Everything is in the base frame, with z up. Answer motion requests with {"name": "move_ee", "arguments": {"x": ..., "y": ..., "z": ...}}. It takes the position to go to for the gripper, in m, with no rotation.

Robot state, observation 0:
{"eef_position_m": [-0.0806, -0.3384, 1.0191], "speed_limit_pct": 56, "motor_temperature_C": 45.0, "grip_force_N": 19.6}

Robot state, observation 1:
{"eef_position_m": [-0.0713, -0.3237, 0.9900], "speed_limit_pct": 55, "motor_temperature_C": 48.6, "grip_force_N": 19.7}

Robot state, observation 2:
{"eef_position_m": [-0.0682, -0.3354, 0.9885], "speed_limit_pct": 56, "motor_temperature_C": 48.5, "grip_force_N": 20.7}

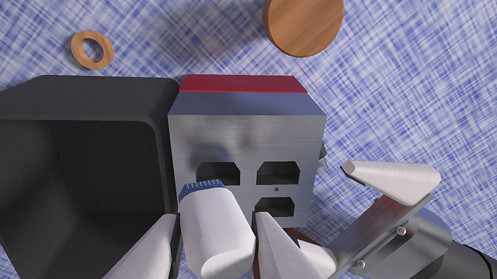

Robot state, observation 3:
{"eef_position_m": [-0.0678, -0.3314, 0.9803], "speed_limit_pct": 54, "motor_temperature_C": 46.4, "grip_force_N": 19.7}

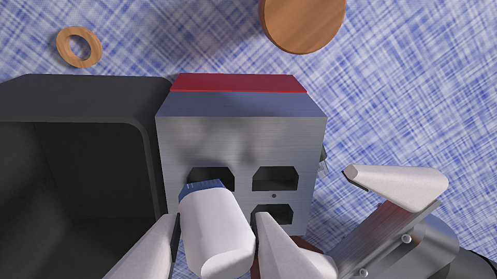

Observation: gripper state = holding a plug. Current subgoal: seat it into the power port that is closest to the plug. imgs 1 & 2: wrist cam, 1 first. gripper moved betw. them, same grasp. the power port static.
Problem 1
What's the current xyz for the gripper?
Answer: [-0.0678, -0.3314, 0.9803]
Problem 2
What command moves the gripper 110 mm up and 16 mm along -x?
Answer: {"name": "move_ee", "arguments": {"x": -0.0838, "y": -0.3314, "z": 1.0903}}
